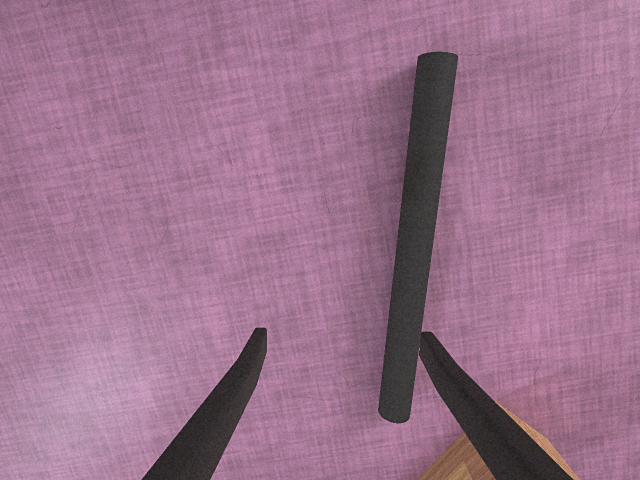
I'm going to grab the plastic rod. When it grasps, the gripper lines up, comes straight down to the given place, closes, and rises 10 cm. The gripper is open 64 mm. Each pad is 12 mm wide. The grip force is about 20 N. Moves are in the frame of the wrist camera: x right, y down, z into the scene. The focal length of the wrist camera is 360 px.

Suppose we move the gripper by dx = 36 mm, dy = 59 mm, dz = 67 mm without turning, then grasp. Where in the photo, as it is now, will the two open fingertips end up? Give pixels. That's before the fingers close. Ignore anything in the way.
(343, 406) and (449, 409)

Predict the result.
It's held firmly, and lifts cleanly.
